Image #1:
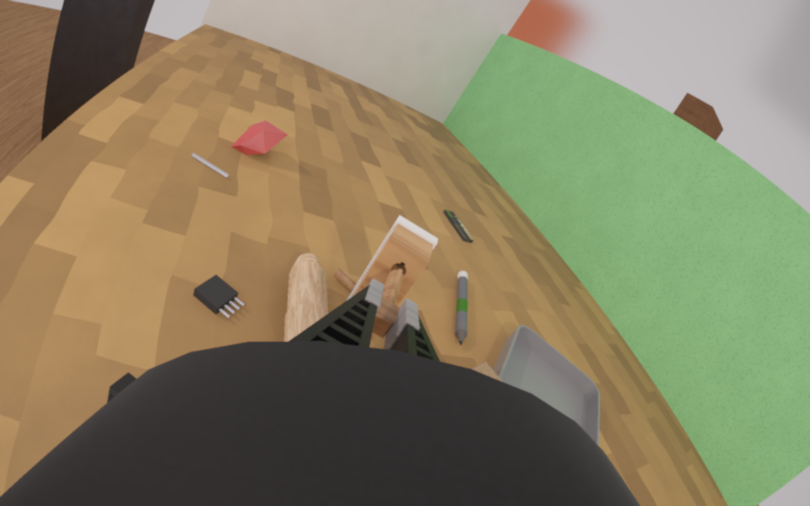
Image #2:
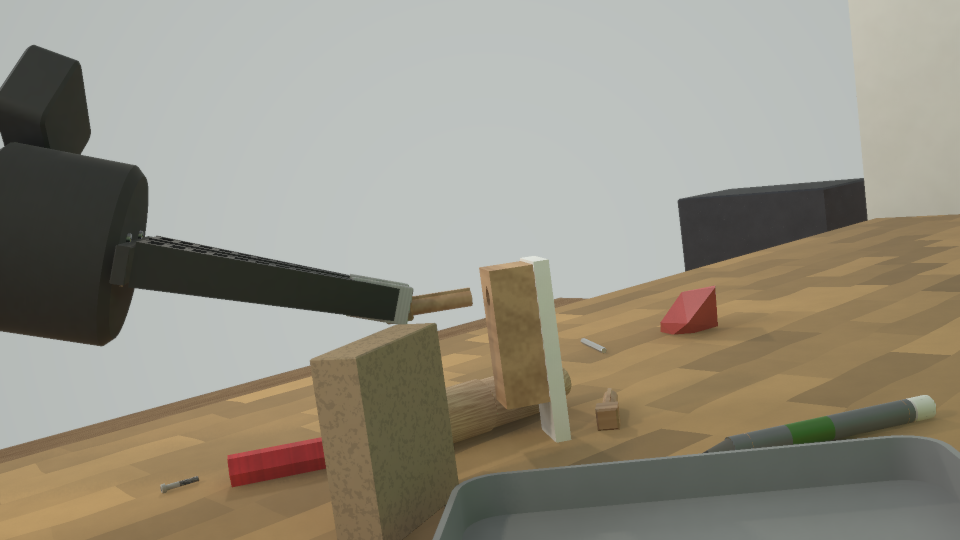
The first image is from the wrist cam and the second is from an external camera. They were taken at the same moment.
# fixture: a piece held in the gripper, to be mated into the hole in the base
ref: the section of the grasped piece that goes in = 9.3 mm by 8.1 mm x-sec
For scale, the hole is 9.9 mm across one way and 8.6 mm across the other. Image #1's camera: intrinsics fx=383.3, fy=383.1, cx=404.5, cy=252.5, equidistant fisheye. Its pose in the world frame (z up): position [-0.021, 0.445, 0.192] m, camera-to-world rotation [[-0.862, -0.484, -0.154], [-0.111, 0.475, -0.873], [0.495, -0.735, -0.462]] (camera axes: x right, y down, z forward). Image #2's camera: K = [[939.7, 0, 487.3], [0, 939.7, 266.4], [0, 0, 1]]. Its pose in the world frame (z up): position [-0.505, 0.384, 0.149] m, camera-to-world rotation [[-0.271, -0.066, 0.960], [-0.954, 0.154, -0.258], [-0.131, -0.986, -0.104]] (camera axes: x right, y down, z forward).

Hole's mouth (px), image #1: x=398, y=270
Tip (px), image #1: x=396, y=276
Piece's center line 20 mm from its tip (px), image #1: x=388, y=296
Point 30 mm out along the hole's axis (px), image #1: x=387, y=299
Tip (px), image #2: x=470, y=298
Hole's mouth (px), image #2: x=487, y=297
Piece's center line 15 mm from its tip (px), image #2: x=441, y=302
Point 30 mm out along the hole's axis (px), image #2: x=428, y=306
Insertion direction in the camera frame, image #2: [0.97, -0.15, 0.19]
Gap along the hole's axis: 8.6 mm
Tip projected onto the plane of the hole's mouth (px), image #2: x=487, y=295
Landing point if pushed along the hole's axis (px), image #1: x=399, y=268
